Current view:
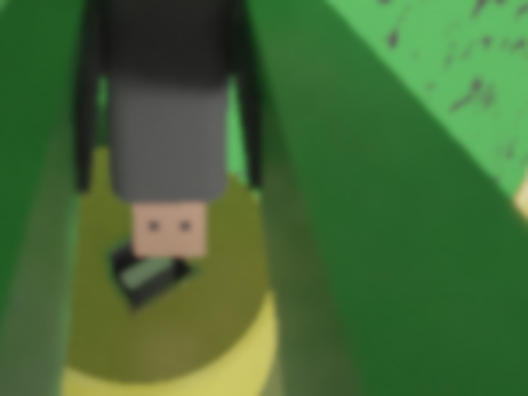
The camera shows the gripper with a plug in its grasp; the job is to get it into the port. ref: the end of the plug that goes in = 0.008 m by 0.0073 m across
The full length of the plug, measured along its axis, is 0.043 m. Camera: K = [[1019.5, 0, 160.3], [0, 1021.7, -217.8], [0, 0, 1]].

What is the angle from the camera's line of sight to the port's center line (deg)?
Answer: 34°
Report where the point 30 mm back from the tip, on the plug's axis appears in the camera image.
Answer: (166,47)
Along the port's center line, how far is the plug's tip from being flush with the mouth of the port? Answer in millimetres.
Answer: 7.6 mm
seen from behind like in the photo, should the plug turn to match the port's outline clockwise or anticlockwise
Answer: anticlockwise
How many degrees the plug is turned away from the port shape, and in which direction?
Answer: 33° clockwise
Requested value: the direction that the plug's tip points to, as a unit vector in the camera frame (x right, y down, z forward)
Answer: [0.02, 0.86, 0.51]
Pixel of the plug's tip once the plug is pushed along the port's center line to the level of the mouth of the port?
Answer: (170,268)
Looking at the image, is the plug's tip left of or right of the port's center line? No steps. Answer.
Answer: right
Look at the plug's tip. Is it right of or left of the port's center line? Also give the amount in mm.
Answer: right, 2.8 mm
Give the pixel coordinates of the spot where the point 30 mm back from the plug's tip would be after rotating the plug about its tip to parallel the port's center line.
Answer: (166,47)
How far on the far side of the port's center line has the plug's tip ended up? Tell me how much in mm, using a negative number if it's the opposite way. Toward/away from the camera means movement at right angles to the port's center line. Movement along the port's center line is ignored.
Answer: -0.6
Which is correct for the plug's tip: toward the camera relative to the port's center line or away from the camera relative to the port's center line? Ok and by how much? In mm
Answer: toward, 0.6 mm
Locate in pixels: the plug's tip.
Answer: (169,229)
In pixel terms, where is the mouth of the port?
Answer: (147,264)
